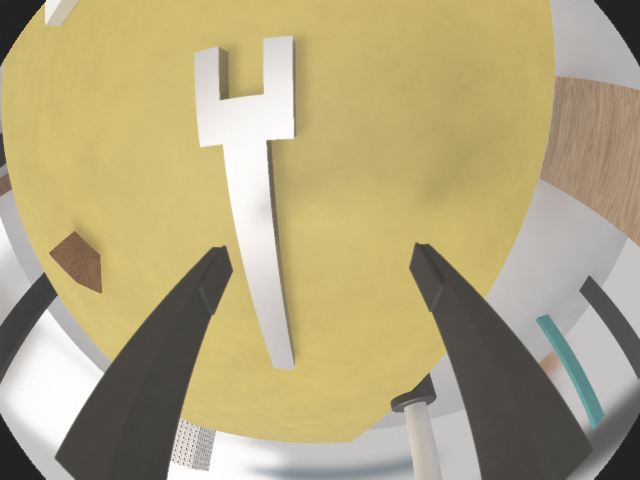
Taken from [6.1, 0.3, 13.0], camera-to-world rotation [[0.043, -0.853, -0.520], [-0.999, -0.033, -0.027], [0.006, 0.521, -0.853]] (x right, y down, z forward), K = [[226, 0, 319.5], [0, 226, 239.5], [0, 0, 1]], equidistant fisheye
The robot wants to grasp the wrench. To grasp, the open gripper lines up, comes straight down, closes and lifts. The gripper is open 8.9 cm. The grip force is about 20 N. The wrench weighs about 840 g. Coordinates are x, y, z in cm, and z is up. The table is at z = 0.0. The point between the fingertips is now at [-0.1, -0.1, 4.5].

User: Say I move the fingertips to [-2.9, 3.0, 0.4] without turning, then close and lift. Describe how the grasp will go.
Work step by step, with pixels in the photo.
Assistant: Open fingertips: [215, 254] and [338, 253]
Their height above the table: 0.4 cm
Way in: clear.
The fingers overlap it by 1.0 cm from their tips.
Width at the pads: 2.3 cm
Once gripped, the pads press on it head-on.
Weight: about 840 g
Center of mass: [261, 253], 0.3 cm horizontally from the middle of where it's gripped
The pads can hold that.
Answer: It's held firmly, and lifts cleanly.

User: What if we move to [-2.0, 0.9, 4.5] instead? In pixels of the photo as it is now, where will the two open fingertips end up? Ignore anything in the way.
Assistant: [220, 285] and [384, 285]

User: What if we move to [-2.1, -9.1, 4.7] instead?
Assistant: [402, 295] and [512, 281]
